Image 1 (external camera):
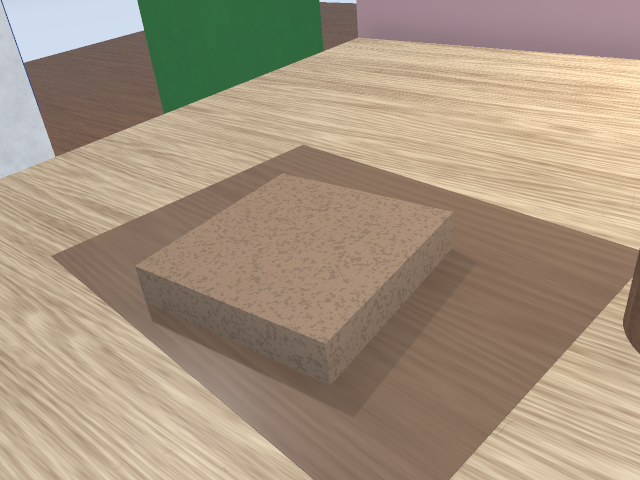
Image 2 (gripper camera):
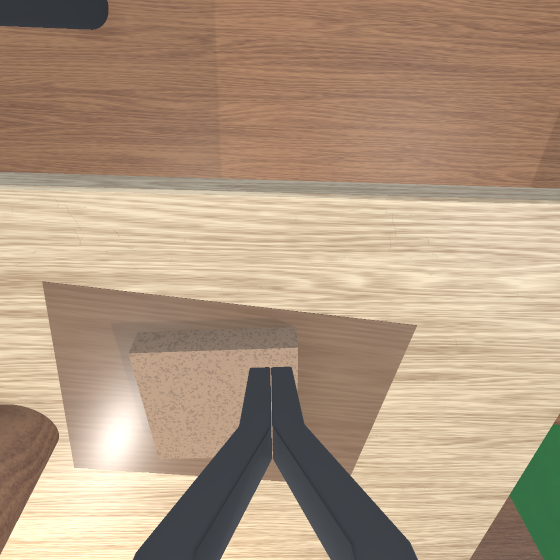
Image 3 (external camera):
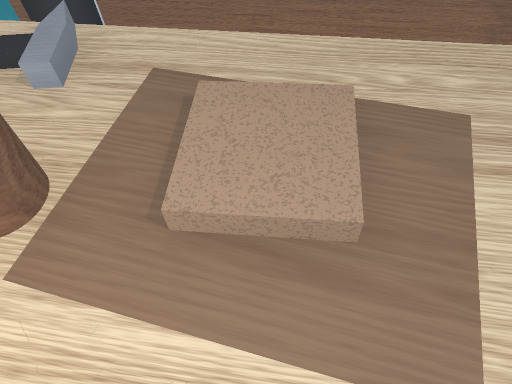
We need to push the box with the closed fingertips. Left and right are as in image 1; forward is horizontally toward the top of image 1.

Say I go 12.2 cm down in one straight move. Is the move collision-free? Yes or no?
Yes
